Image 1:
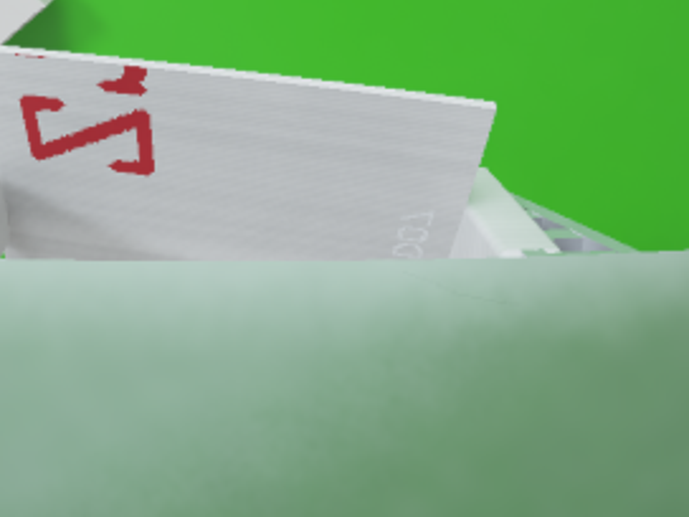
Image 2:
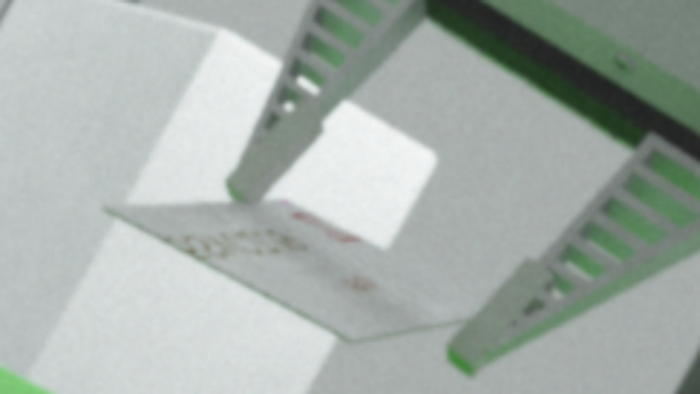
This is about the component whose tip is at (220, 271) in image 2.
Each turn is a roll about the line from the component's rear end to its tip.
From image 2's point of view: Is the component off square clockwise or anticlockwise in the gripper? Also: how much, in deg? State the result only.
Anticlockwise, 9.8 deg
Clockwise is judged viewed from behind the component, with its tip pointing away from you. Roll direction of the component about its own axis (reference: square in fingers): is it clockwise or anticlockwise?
Clockwise
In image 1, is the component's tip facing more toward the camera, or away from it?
Away
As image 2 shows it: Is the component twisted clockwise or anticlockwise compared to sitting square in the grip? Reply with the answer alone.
Anticlockwise
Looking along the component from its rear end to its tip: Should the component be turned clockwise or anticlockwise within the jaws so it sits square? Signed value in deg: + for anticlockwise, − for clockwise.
9.8
